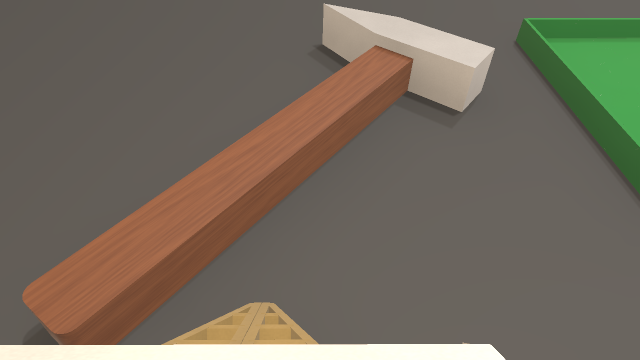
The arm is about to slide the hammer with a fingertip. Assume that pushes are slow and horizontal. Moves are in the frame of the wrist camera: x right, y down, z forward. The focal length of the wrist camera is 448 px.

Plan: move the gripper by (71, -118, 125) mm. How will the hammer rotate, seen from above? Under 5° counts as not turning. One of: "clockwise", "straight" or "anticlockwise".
clockwise

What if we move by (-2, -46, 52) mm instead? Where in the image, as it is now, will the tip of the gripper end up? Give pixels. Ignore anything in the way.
(271, 183)

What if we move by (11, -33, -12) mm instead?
(289, 225)
